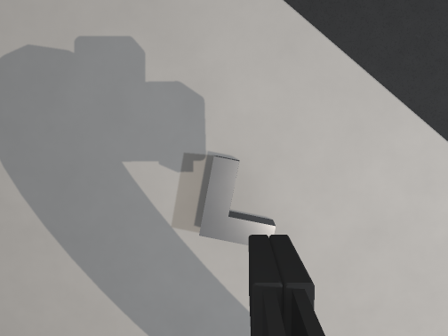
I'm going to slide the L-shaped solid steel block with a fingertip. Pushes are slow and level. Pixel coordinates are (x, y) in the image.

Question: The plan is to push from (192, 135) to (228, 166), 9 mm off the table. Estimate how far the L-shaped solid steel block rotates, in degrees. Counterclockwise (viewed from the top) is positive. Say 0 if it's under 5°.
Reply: -23
